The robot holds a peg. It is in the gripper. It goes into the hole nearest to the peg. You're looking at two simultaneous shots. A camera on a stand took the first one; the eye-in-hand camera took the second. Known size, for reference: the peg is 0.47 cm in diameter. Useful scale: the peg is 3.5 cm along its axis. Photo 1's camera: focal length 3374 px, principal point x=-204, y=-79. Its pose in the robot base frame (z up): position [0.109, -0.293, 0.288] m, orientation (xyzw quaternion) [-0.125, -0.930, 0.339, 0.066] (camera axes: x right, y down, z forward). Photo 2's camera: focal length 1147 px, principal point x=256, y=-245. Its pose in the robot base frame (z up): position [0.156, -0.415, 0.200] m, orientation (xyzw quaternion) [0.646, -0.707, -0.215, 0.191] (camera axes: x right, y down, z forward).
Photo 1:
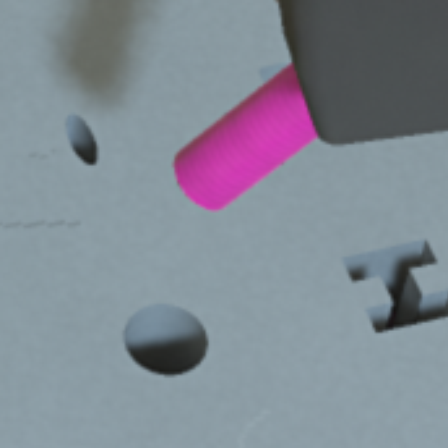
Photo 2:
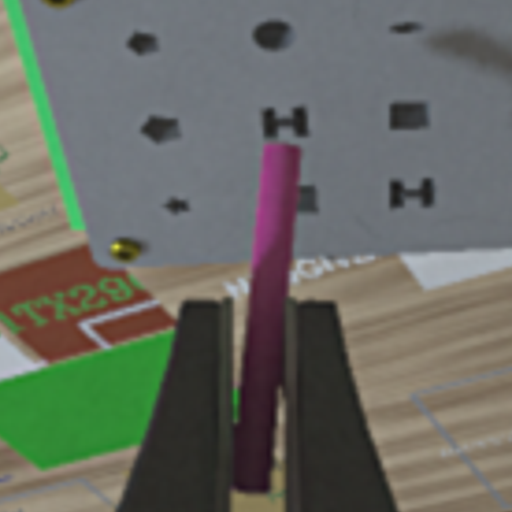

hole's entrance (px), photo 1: x=165, y=339
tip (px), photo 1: x=198, y=181
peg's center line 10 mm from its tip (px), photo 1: x=299, y=103
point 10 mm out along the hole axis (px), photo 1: x=184, y=255
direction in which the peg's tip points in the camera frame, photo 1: [-0.56, 0.53, 0.64]
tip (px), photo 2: x=283, y=144
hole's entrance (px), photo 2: x=274, y=35
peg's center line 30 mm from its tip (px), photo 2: x=255, y=434
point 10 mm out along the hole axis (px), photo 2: x=274, y=96
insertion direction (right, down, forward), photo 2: [0.01, -0.55, 0.83]
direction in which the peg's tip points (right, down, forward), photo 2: [0.11, -0.90, 0.43]
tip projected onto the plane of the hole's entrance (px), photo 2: x=281, y=37
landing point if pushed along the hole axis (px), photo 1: x=166, y=327
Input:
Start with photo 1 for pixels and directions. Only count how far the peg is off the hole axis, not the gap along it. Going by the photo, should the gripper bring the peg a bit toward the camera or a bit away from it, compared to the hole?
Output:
A bit toward the camera, 1.0 mm.
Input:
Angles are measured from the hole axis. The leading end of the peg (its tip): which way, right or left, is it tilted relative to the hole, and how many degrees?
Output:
Left, 31°
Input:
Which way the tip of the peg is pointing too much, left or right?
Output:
It points too much to the left.
